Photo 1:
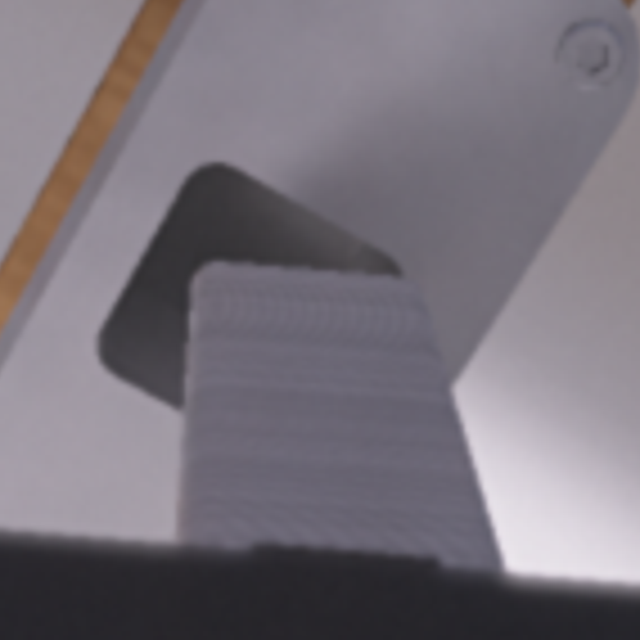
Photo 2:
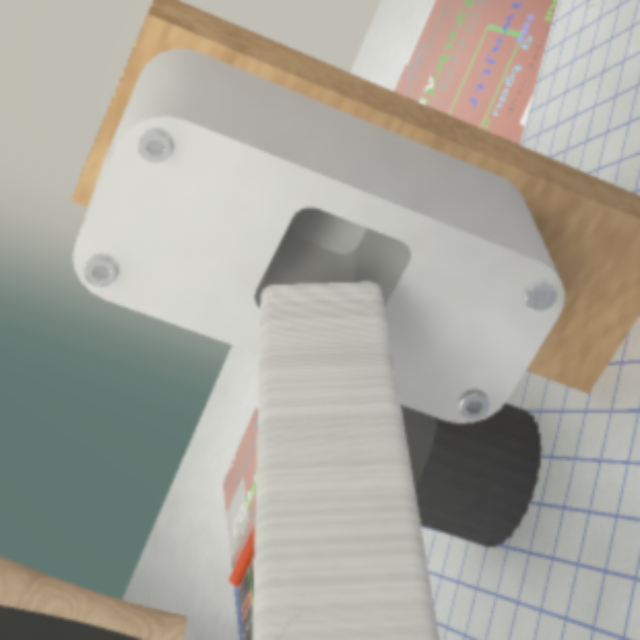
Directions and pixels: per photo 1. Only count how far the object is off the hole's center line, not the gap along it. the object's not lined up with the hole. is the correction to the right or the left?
to the left
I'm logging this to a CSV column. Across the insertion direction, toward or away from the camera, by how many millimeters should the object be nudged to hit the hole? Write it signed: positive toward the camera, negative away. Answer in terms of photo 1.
2.8
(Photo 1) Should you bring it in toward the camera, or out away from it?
In toward the camera
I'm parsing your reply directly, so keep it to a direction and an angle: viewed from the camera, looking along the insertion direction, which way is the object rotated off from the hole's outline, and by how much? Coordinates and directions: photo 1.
counterclockwise 25°
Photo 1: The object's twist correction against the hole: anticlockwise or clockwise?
The twist correction is clockwise.
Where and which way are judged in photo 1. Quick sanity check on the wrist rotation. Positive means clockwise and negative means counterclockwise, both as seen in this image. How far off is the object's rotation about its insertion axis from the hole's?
-25°
